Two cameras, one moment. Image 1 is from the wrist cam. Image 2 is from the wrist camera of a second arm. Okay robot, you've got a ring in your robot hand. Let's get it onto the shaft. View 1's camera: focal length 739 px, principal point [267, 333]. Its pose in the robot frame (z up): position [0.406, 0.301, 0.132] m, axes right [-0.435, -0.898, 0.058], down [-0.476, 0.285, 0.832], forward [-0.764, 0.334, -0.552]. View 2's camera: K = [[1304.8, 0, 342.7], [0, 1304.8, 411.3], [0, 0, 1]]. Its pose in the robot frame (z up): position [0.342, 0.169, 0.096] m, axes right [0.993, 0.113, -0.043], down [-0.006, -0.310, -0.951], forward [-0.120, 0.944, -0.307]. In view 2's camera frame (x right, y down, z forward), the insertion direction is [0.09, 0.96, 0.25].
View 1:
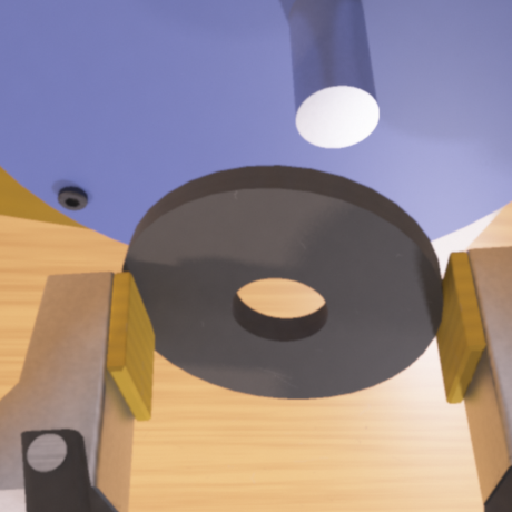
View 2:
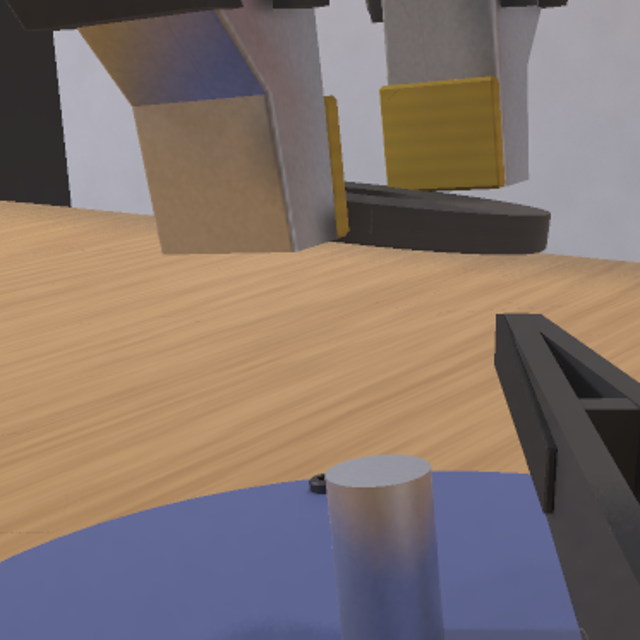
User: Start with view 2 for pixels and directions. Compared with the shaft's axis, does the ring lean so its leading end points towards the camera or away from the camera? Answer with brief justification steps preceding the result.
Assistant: If it were straight, the ring would be seen about 83° from end-on
It's seen about 85° from end-on
Its back end leans 85 - 83 = 2° away from the camera, so its leading end points towards the camera
Answer: towards
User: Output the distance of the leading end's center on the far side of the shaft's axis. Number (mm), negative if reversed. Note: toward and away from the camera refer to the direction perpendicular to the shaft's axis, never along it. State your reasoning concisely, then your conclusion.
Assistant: View 2: leading end at [365, 229], shaft at [377, 470]
View 1: leading end at [282, 287], shaft at [337, 118]
Let g be the gap along the axis, d the offset away from view 2's camera, and s the offset to the right in view 2
s ≈ 1.2 mm
In view 2 it looks 30.9 mm out along the axis: 0.96 g + 0.29 d = 30.9
In view 1 it looks -10.7 mm across the axis (right is positive): -0.92 d - 0.39 s = -10.7
Solving: g = 28.8 mm, d = 11.1 mm
Answer: 11.1
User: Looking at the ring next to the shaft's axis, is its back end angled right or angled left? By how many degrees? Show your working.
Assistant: Leading end at [365, 229]
10 mm back along its center line: [374, 149]
If it were straight, that would be at [358, 149]
The difference has a component of 15.5 px right
At about 7.92 px/mm, that's 15.5 / 7.92 = 2.0 mm
Its back end leans asin(2.0 / 10) = 12° that way, so its leading end points left
Answer: right, 12°
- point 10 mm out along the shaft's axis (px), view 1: [342, 165]
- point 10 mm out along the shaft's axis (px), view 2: [370, 393]
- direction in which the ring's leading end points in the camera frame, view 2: [-0.10, 0.97, 0.22]
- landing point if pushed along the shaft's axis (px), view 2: [385, 445]
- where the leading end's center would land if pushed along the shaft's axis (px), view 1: [274, 141]
